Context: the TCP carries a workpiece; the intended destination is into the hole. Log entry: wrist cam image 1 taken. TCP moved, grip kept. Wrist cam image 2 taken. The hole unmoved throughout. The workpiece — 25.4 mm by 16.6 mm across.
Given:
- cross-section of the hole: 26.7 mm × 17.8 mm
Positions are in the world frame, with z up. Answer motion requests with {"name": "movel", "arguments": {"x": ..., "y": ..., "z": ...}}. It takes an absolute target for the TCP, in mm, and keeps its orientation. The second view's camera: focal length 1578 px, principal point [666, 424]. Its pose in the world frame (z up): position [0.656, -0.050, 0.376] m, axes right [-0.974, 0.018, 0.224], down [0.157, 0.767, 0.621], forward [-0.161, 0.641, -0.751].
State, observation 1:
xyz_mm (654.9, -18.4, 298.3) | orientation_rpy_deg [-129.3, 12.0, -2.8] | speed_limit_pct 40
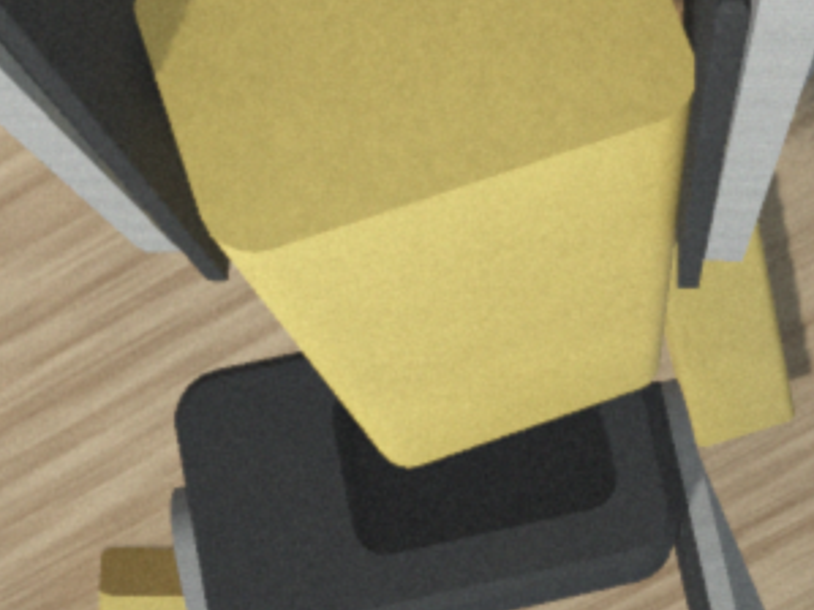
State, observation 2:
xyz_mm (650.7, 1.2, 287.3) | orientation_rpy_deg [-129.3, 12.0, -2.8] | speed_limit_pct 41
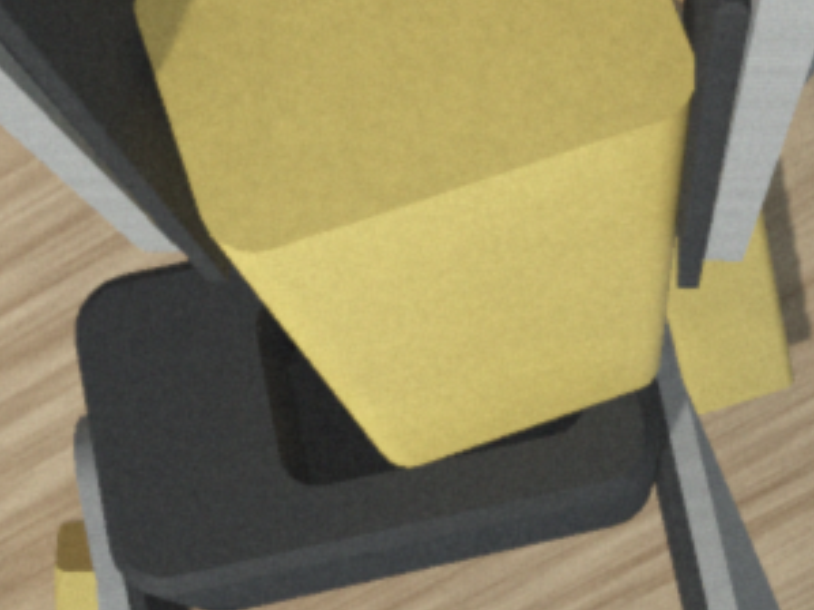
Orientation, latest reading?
[-129.3, 12.0, -2.8]
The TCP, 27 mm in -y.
{"name": "movel", "arguments": {"x": 650.7, "y": -25.8, "z": 287.3}}
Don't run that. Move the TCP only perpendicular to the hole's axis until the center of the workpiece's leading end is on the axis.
{"name": "movel", "arguments": {"x": 657.7, "y": 2.2, "z": 287.5}}
